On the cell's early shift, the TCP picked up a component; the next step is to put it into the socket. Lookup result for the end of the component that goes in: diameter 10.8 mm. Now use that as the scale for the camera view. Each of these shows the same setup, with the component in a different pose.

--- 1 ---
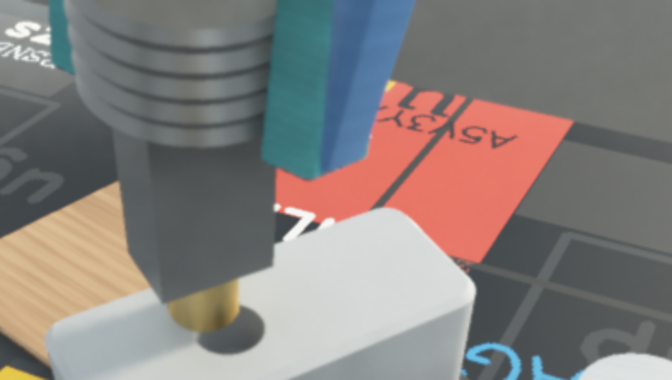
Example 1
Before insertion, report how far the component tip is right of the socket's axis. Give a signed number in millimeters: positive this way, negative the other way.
-3.5
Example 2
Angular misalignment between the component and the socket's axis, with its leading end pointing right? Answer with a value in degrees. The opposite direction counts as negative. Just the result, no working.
-2
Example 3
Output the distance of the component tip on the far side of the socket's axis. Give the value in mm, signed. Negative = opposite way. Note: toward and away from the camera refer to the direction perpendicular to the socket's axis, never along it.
3.8

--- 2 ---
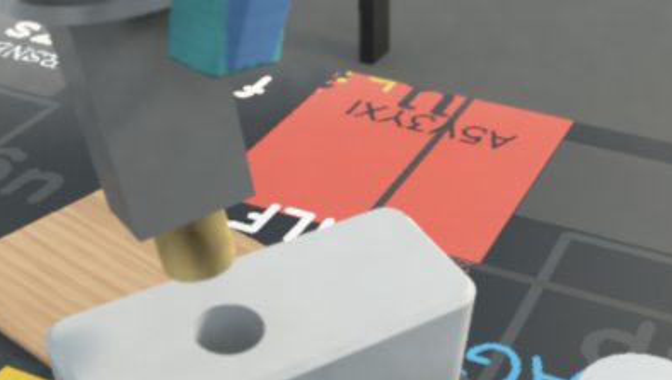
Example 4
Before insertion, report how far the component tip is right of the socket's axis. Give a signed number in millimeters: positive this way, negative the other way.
-3.3
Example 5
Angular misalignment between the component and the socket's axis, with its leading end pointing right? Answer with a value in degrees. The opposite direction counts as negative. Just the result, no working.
9
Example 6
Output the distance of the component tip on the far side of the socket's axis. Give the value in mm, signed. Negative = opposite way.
3.8

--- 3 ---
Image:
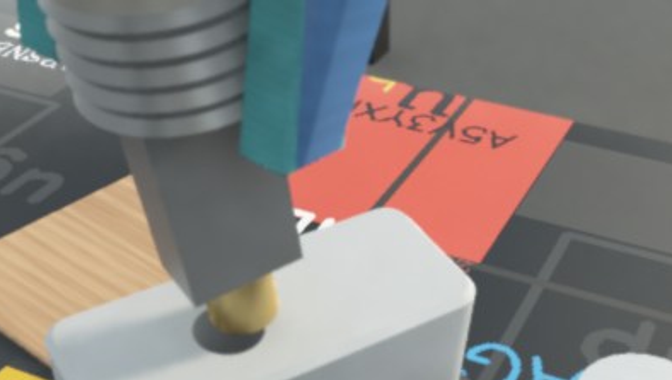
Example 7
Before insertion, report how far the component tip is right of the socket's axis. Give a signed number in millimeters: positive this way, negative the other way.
2.6
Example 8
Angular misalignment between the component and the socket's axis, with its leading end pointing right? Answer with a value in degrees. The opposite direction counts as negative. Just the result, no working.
8
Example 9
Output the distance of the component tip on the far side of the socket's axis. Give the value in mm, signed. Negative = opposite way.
2.7

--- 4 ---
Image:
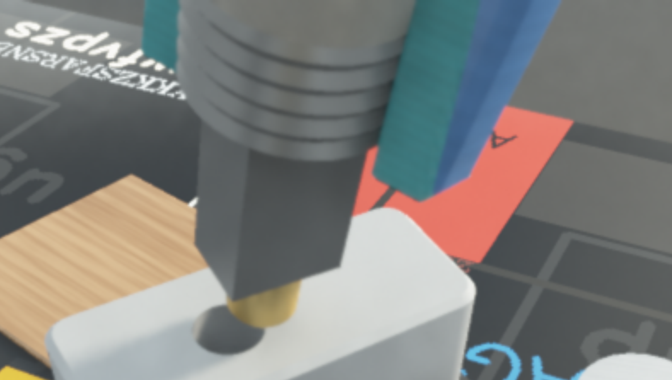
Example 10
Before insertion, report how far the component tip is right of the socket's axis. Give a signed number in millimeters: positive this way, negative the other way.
5.1
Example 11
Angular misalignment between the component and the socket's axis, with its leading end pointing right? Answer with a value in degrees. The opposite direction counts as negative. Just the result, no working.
-7
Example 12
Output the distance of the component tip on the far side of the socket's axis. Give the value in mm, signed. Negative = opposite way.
1.6

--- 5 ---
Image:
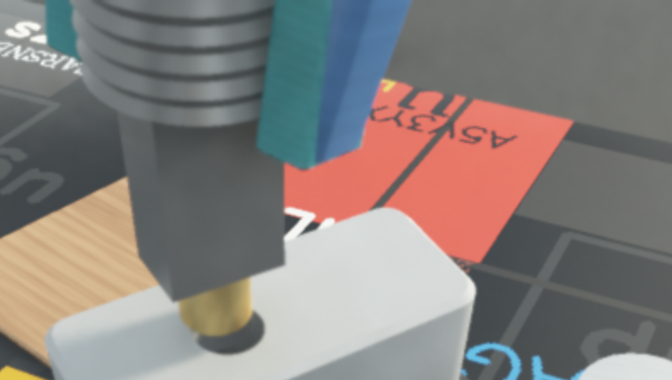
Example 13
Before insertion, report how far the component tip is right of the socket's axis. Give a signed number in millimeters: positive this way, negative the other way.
-1.7
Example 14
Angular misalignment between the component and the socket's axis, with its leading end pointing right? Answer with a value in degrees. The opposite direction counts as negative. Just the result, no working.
-1
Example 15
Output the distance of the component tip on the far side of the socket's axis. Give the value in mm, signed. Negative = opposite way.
1.4

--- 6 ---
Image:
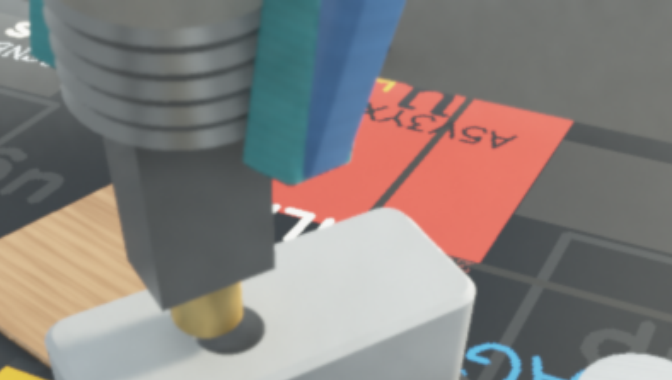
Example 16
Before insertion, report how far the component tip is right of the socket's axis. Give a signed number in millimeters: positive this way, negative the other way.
-3.0
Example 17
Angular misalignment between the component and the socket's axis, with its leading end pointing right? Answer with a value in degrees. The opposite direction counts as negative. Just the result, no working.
1
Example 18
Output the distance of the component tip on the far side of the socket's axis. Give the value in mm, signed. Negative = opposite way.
1.3

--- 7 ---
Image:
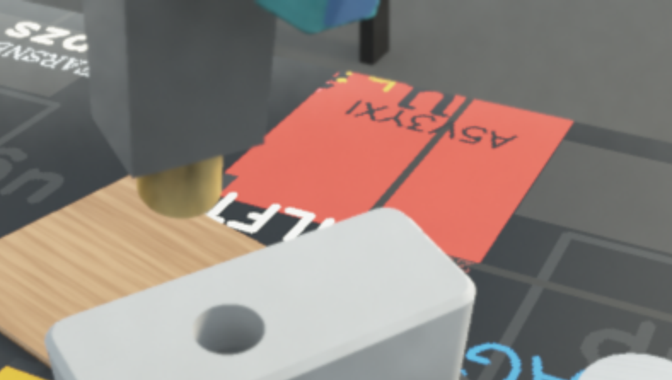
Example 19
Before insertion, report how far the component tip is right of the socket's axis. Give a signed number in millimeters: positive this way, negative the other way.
-5.0
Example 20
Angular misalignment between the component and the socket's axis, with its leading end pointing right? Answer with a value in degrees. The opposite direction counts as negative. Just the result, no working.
-5

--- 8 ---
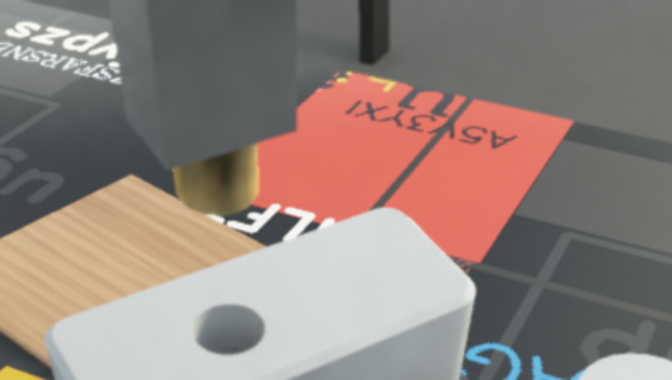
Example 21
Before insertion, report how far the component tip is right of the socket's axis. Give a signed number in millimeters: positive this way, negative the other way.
0.0
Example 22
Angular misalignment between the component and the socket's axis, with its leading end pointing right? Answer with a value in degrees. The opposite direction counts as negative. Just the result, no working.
0
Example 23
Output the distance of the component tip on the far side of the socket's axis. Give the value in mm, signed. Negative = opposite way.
0.0
